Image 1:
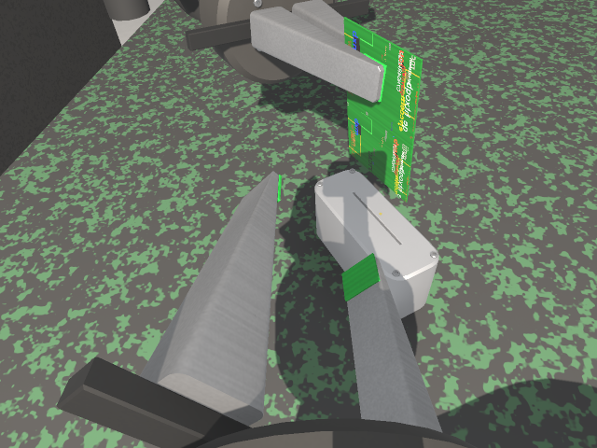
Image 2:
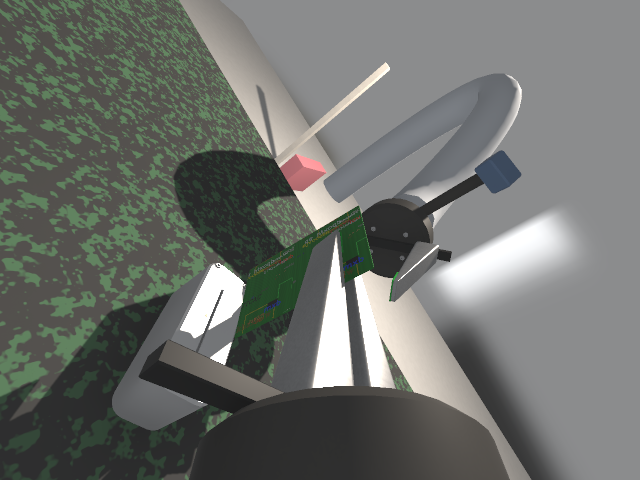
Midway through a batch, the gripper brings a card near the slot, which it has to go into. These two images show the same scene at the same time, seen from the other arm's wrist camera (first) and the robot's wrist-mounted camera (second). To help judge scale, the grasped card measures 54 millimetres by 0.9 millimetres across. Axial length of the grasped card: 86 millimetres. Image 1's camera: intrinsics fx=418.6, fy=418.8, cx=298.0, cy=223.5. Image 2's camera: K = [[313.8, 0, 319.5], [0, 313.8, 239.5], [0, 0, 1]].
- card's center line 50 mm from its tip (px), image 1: (378, 105)
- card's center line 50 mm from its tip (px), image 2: (309, 263)
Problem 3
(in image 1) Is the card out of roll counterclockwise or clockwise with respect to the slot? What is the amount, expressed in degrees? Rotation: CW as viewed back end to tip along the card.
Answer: counterclockwise, 4°
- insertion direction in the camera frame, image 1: [0.06, 0.68, 0.73]
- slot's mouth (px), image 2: (210, 318)
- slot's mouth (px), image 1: (375, 216)
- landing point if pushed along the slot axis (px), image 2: (209, 322)
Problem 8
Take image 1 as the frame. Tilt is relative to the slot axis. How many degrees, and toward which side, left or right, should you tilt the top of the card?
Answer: 3 degrees, right
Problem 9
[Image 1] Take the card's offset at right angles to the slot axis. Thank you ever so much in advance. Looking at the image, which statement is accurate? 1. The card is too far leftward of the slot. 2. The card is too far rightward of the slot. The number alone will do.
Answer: 1
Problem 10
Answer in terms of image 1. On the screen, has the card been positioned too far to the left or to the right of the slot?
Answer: It has been positioned too far to the left.
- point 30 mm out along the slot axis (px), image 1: (379, 181)
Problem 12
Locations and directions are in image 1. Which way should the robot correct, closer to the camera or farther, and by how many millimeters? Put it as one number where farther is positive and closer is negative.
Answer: -2.2 mm
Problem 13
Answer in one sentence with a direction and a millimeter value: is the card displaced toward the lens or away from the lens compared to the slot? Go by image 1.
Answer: It is displaced 2.2 mm away from the lens.
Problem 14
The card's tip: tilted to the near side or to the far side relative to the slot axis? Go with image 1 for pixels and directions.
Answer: far side
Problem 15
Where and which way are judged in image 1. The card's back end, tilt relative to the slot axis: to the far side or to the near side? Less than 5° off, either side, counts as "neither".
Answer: neither
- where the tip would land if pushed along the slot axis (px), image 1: (372, 213)
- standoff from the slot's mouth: 32.3 mm
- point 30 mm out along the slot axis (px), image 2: (241, 298)
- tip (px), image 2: (243, 300)
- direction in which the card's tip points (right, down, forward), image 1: [0.12, 0.63, 0.76]
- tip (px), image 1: (376, 176)
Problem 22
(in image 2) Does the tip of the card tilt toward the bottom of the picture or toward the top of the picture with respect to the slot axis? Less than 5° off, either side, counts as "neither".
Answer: neither
